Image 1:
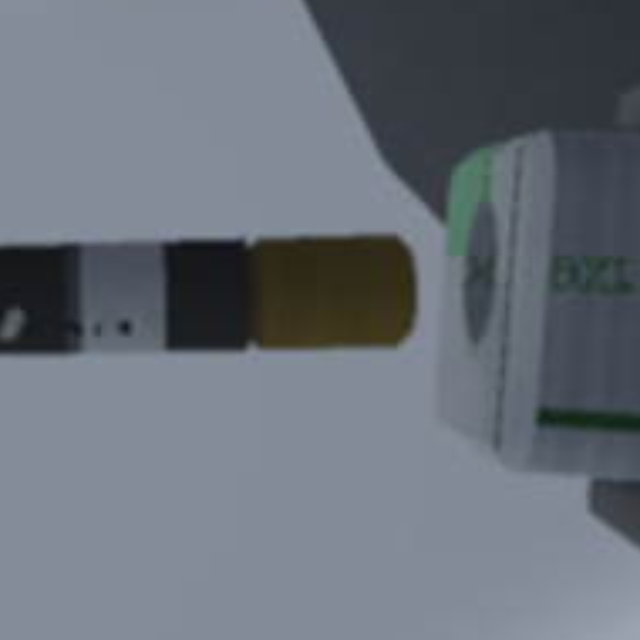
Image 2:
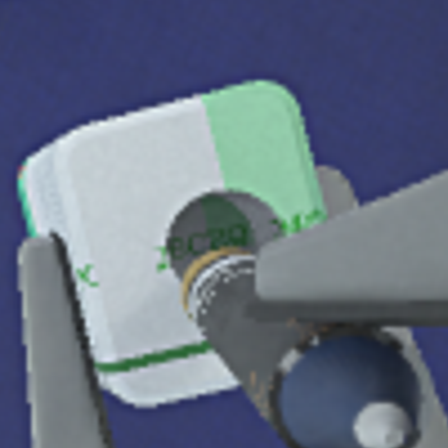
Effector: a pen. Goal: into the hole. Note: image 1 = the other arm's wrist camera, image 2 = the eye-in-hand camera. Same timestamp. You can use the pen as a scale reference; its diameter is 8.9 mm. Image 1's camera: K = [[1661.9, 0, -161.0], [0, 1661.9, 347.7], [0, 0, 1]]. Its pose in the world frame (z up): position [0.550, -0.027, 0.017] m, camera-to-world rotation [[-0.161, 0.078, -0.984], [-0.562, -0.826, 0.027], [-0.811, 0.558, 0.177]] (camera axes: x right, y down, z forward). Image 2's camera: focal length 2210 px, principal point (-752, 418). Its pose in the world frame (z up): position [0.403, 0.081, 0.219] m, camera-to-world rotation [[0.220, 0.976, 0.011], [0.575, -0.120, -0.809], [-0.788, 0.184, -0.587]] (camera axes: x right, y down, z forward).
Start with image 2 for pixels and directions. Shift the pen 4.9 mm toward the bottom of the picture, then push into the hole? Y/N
No. That move goes the wrong way. Swing the pen's rear end 4° right and 3° toward the top of the picture, pivoting on its leading end. Move the pen 4.9 mm toward the top of the picture. Then slide it straight in.
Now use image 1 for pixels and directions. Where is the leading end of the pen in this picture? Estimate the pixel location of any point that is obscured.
(408, 290)
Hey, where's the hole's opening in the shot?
(479, 271)
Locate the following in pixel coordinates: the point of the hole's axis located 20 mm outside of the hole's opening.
(224, 258)
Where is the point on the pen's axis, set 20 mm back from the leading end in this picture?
(147, 297)
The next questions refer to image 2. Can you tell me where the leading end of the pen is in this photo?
(226, 291)
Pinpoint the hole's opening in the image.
(225, 244)
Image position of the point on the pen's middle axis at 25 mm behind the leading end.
(245, 307)
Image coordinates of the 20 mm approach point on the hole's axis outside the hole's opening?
(255, 243)
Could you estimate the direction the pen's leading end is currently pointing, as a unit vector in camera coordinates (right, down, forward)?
[0.34, -0.12, 0.93]
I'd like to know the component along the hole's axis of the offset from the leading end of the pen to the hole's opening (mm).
6.1
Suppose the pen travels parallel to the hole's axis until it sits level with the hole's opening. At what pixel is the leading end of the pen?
(218, 290)
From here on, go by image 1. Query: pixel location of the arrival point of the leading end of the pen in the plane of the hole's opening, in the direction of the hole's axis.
(491, 295)
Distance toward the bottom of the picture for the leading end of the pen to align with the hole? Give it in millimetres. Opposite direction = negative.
-1.8
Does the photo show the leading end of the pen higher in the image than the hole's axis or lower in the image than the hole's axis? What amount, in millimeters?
1.8 mm lower
